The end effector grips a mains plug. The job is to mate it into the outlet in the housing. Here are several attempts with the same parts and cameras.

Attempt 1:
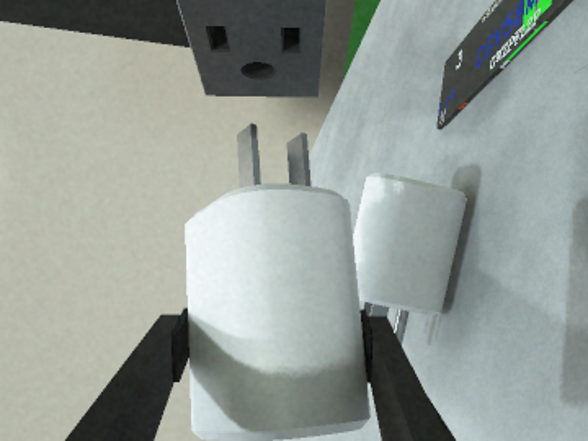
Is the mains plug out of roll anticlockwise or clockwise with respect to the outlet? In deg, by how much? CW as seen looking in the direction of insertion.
32° clockwise

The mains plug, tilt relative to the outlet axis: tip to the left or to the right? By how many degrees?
5° left

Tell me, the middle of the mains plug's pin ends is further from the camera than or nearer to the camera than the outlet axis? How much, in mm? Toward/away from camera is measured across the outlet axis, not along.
29.9 mm further

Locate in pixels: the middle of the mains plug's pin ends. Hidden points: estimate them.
(260, 141)

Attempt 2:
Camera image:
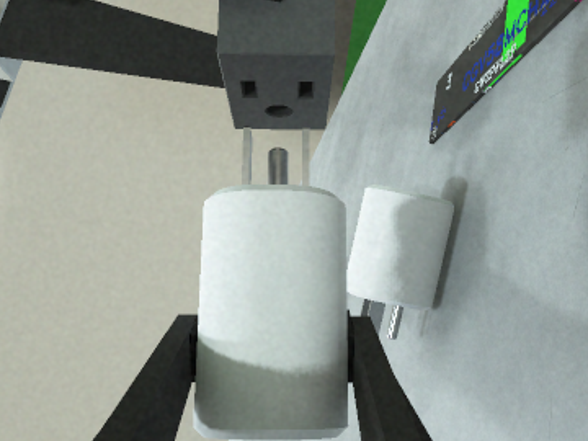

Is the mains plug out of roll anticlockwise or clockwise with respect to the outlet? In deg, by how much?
0°

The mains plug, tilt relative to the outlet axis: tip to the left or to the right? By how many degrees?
0°

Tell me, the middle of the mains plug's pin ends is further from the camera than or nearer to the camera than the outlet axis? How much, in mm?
0.0 mm

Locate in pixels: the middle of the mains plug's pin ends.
(277, 141)

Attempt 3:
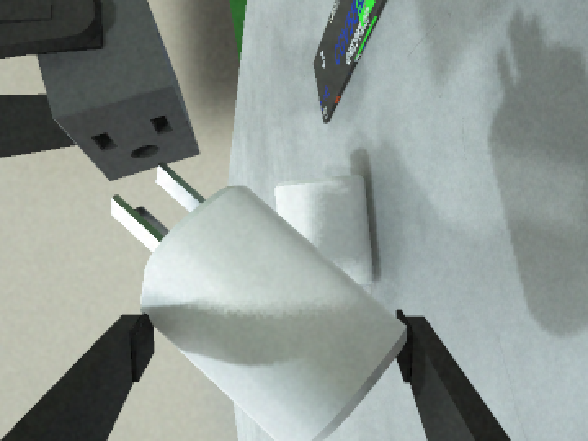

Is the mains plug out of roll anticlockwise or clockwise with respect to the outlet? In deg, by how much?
22° clockwise

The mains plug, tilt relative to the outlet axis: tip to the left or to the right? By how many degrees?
30° left

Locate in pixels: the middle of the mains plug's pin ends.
(135, 199)

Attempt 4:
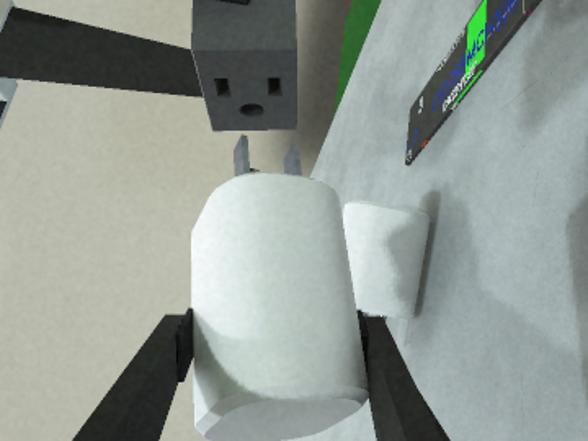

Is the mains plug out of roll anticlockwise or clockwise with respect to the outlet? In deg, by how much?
23° clockwise

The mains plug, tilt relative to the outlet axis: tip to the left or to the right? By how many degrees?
3° left

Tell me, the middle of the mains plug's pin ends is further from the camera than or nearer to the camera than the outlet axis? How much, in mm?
0.2 mm nearer

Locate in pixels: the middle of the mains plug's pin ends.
(258, 159)
